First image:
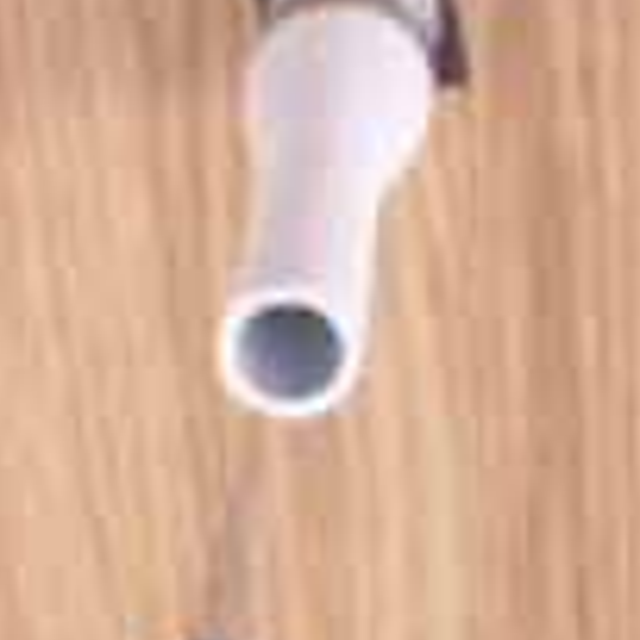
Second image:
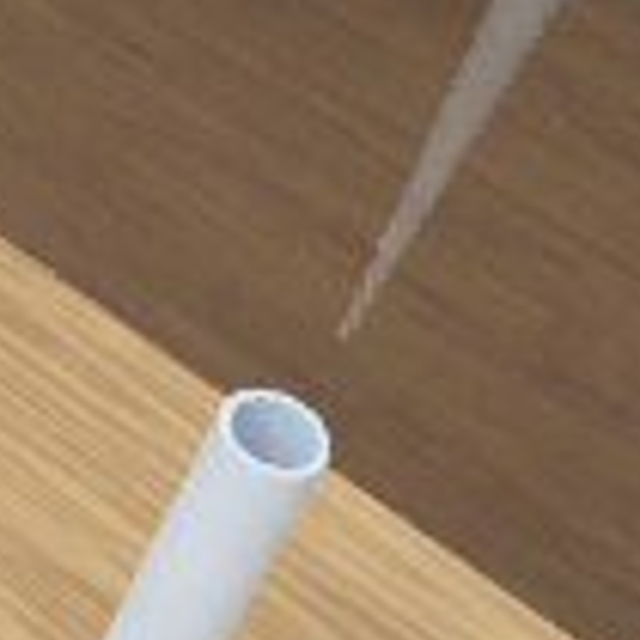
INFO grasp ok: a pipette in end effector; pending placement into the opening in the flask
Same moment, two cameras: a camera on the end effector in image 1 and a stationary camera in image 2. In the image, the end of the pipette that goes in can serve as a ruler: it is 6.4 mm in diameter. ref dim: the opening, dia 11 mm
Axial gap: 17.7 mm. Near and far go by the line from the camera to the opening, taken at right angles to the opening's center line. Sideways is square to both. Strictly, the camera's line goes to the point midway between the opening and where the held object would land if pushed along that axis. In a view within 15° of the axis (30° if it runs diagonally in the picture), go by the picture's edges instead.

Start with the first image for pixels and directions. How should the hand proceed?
It's lined up and straight, so guide it straight in.
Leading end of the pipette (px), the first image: [264, 409]
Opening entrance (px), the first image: [288, 352]
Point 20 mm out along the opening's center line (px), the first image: [274, 433]
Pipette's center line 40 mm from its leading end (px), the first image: [226, 612]
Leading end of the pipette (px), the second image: [343, 335]
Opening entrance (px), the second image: [274, 433]
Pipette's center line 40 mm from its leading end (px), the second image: [486, 72]
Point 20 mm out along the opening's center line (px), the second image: [337, 316]
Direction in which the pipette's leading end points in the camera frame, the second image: [-0.25, 0.68, 0.69]
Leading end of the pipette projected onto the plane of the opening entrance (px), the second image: [288, 437]
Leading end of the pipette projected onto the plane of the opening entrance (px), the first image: [278, 339]
